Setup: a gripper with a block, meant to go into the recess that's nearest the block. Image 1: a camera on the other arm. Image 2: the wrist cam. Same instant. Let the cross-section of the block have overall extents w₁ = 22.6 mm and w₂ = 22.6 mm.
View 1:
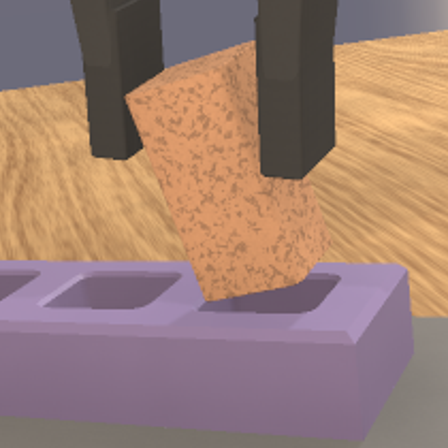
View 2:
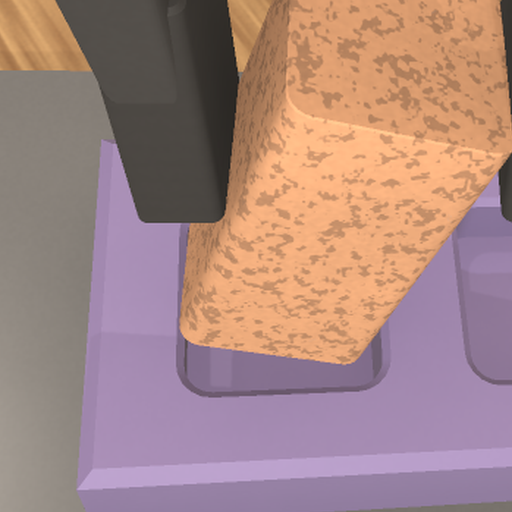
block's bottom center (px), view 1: (269, 271)
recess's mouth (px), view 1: (267, 292)
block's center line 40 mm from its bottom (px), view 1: (201, 93)
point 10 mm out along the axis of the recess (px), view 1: (262, 246)
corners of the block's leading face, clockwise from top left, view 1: (242, 259), (336, 240), (300, 284), (201, 303)
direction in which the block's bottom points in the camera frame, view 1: [0.37, 0.91, 0.17]
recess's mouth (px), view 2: (283, 292)
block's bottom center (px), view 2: (275, 272)
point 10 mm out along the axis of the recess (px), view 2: (287, 260)
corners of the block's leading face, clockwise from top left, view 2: (193, 182), (360, 211), (361, 367), (176, 343)
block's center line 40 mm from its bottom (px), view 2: (383, 78)
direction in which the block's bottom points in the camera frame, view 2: [-0.36, 0.60, 0.71]
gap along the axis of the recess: 4.7 mm
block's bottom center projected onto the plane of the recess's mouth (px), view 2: (274, 287)
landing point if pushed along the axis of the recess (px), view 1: (271, 293)
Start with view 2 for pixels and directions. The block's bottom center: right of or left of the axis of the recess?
left
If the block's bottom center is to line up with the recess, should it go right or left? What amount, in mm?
right, 1.3 mm
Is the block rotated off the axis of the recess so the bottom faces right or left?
left
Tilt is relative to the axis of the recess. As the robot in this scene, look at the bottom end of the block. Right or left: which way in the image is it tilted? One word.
left
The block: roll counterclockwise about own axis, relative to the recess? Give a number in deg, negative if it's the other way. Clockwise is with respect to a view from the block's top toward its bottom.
-5
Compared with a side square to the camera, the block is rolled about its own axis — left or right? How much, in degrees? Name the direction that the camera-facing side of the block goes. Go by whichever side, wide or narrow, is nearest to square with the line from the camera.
right, 23°
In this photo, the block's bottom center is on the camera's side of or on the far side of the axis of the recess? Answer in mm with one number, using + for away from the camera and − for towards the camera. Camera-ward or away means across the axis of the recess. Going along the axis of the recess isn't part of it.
0.6
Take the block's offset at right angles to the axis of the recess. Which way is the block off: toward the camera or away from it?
Away from the camera, 0.6 mm.
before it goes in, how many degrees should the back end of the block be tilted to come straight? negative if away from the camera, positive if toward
+7°
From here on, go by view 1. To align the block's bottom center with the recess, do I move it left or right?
left
